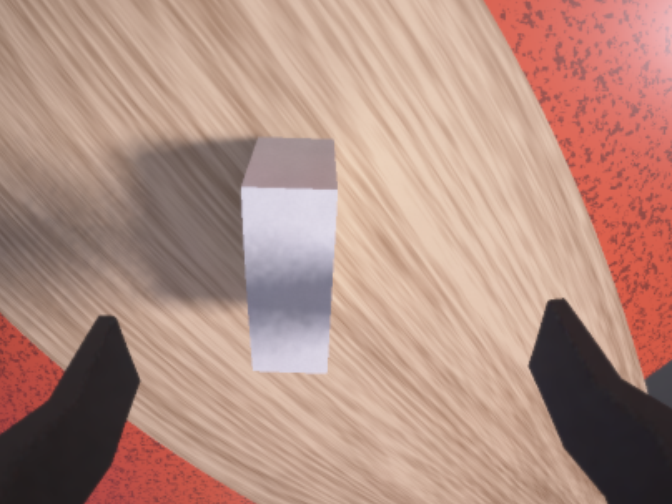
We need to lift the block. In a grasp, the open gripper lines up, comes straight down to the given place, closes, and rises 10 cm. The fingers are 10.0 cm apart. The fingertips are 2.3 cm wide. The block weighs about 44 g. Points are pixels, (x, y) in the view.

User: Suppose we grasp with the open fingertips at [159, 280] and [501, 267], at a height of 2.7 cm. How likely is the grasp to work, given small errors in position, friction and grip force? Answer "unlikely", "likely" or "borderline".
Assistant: likely
